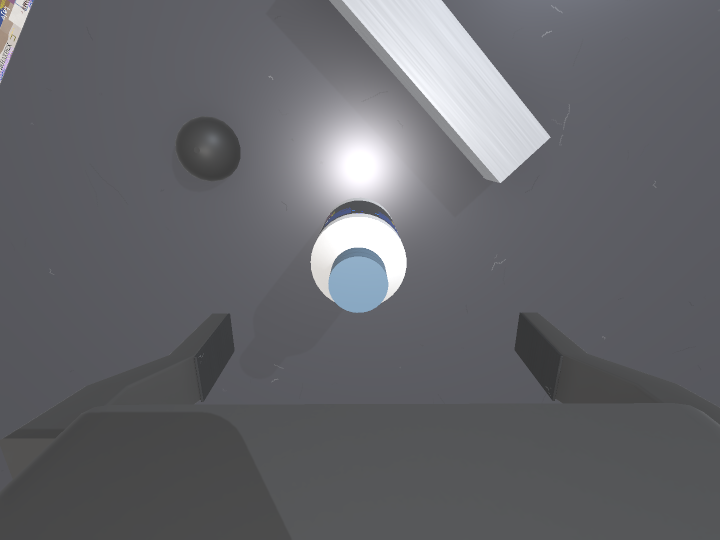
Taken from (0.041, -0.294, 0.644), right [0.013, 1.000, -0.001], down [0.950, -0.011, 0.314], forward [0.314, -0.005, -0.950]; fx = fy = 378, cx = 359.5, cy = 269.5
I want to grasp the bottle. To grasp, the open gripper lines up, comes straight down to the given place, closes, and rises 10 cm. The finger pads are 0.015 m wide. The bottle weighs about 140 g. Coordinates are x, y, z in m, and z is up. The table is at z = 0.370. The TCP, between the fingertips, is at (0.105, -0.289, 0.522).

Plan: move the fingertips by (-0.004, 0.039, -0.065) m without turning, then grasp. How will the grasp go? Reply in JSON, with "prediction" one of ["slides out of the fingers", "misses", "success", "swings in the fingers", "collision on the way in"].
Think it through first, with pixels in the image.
Open fingertips: (347, 266) and (544, 265)
Their height above the table: 0.087 m
Way in: a finger hits the bottle at (345, 294).
Answer: {"prediction": "collision on the way in"}

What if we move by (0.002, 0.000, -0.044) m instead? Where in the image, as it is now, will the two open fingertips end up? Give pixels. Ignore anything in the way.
(263, 292) and (479, 291)

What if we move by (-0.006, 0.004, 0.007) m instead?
(235, 325) and (537, 324)
